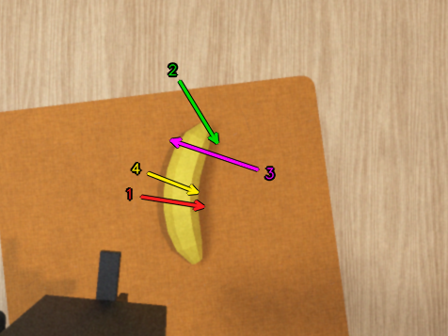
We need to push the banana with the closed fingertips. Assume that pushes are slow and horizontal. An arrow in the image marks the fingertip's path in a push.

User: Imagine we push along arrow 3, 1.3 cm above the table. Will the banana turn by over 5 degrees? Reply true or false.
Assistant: true
